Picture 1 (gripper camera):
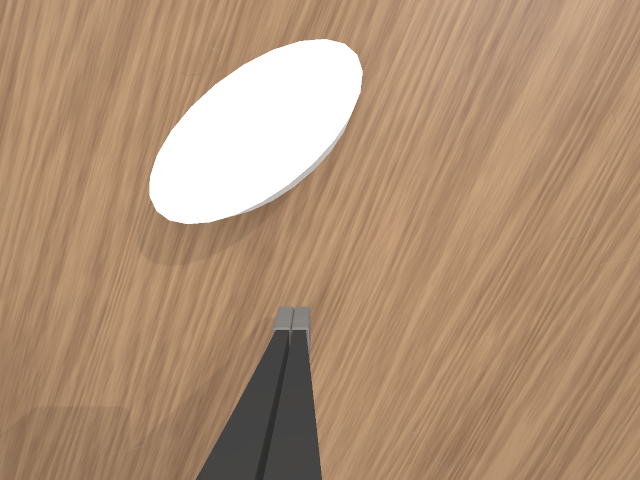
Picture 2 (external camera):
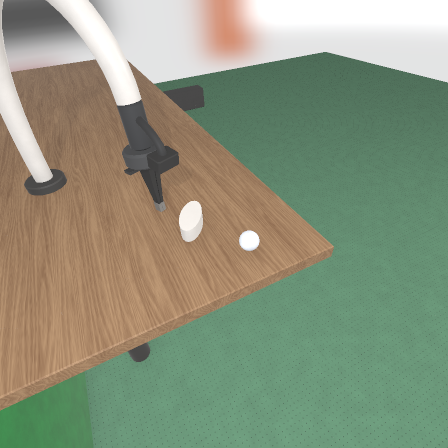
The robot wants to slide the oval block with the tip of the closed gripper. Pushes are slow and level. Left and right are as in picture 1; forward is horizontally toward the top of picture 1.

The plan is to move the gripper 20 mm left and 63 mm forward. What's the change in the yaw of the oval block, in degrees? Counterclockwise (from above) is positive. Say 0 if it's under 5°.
-19

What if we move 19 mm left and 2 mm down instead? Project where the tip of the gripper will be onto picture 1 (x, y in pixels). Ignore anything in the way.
(254, 322)

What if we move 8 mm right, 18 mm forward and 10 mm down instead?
(313, 280)
